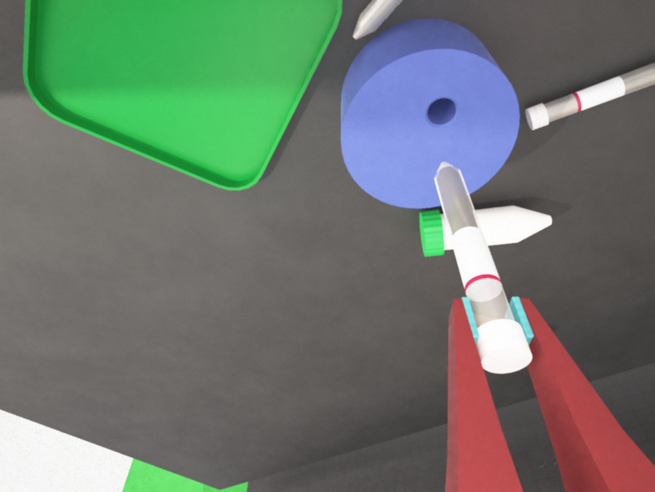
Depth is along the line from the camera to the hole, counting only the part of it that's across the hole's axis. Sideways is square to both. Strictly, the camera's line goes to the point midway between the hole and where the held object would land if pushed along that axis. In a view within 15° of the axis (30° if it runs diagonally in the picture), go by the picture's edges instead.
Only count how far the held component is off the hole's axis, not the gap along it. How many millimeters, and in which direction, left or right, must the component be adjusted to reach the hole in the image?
7 mm, right

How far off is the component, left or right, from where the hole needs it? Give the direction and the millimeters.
7 mm left

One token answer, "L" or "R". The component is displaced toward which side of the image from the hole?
L

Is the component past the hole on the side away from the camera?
Yes

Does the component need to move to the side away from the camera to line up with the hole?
No

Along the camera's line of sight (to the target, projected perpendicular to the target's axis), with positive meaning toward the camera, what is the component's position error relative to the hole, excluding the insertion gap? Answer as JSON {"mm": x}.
{"mm": -1}
